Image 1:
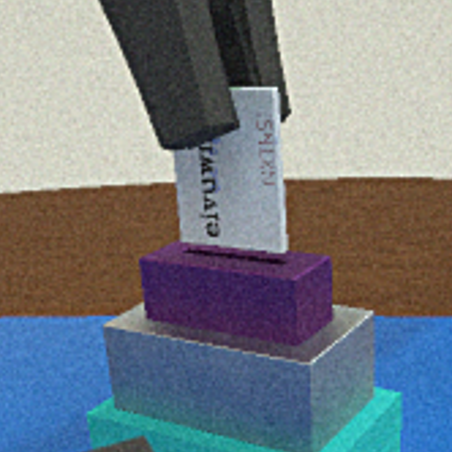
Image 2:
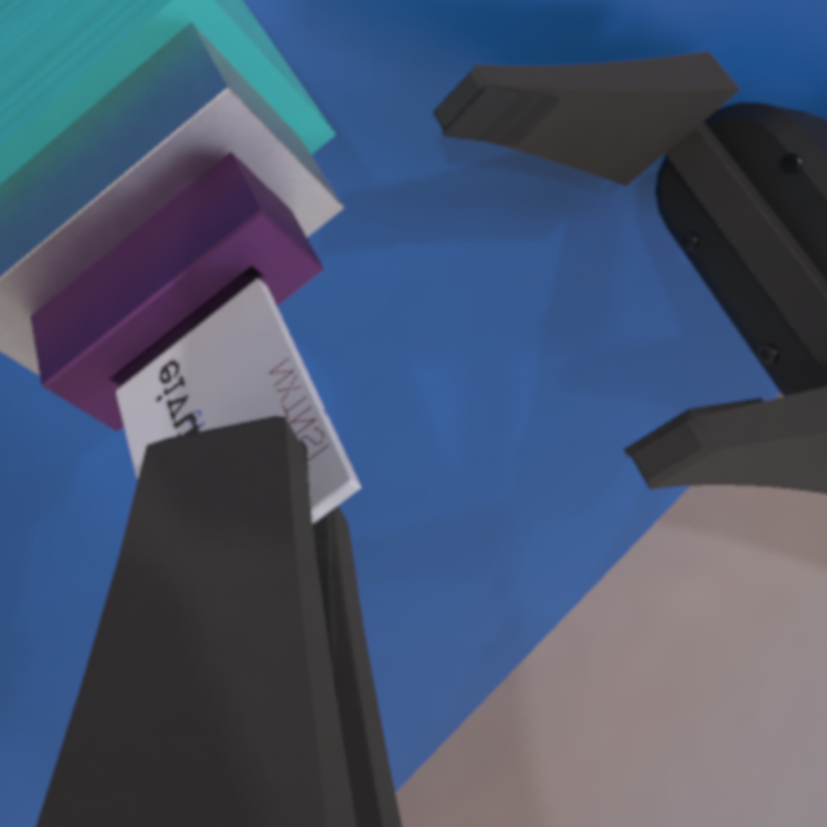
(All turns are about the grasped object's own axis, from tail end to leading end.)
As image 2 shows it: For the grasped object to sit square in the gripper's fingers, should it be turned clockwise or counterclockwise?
Clockwise
